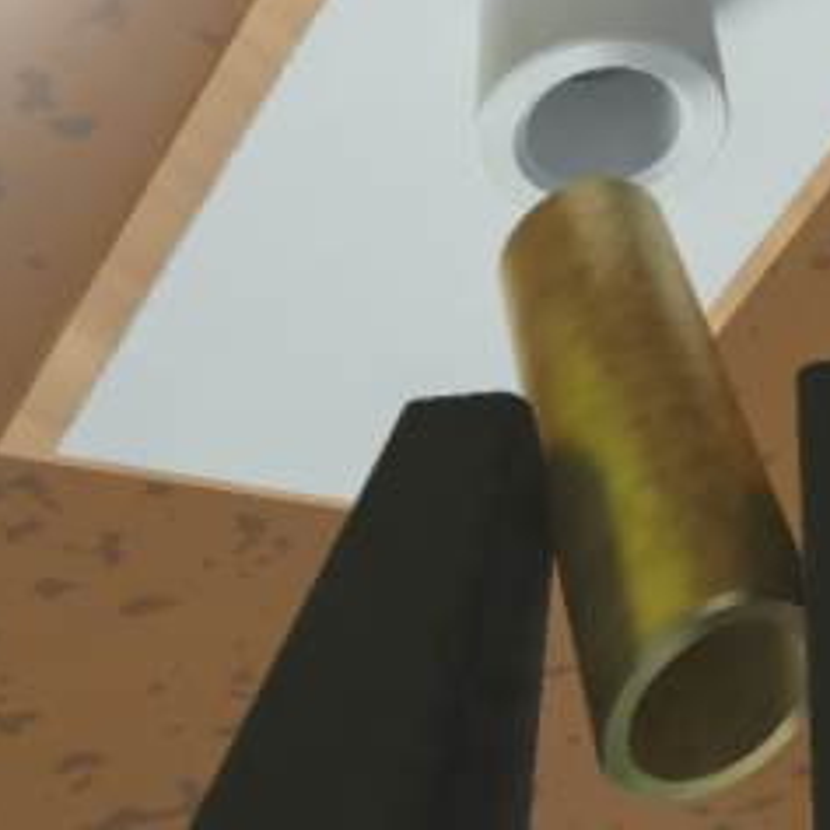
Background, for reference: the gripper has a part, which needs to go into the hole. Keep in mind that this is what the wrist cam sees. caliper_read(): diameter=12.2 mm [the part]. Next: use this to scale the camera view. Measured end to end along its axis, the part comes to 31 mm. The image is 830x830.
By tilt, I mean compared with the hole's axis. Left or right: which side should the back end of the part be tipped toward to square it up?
Left
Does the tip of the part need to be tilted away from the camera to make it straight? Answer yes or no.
no
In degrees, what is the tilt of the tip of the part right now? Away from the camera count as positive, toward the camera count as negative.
+10°
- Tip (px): (584, 255)
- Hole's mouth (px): (604, 136)
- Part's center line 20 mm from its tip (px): (661, 508)
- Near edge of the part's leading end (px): (576, 182)
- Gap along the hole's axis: 11.3 mm
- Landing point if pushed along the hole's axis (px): (577, 128)
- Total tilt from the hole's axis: 14°
